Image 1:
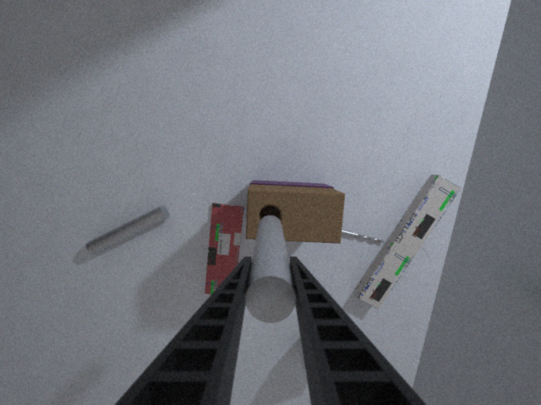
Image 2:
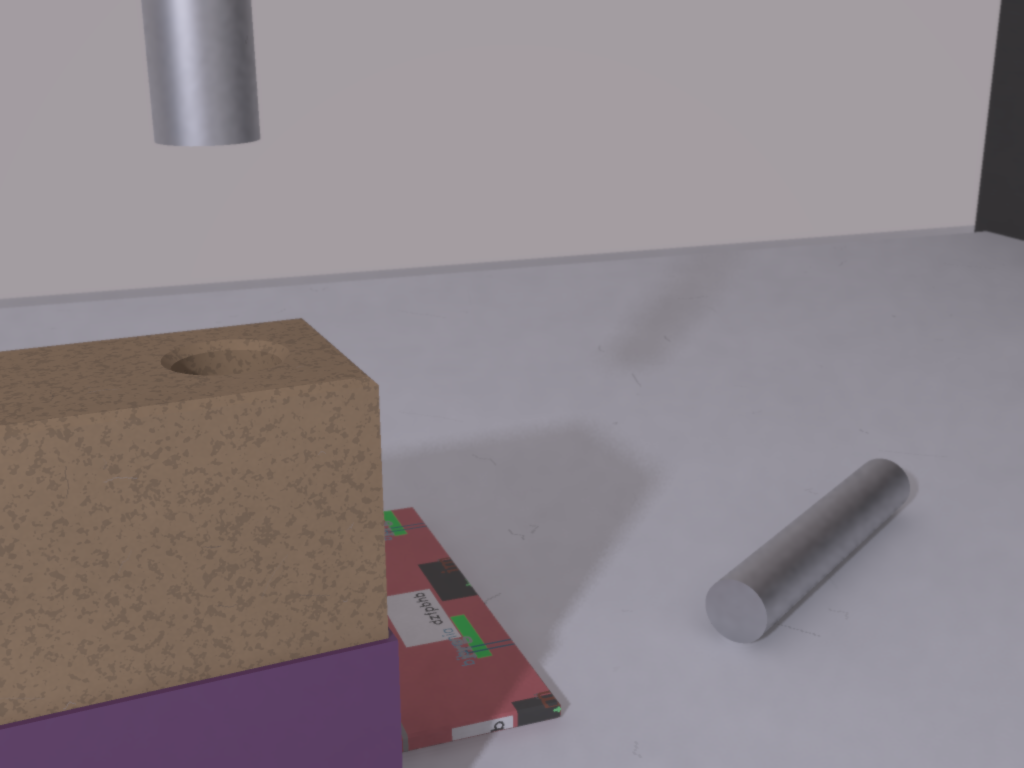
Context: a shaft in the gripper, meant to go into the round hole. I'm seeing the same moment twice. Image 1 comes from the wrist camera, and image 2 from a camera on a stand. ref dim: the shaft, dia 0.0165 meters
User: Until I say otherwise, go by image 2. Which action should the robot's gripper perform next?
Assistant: It's lined up and straight, so slide it straight in.
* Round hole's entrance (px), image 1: (269, 216)
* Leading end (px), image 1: (270, 226)
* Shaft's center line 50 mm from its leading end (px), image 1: (270, 250)
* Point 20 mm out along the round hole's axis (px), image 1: (269, 221)
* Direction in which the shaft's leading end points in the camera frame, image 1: [0.00, -0.15, 0.99]
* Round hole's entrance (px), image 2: (226, 356)
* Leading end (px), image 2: (208, 140)
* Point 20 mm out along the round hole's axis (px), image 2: (216, 239)
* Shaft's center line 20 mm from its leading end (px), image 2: (197, 8)
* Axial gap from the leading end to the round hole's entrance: 36.0 mm
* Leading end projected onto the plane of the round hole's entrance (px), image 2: (225, 356)
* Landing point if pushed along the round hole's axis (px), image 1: (270, 216)

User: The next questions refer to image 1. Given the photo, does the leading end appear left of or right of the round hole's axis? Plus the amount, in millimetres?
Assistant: Right, 0.2 mm
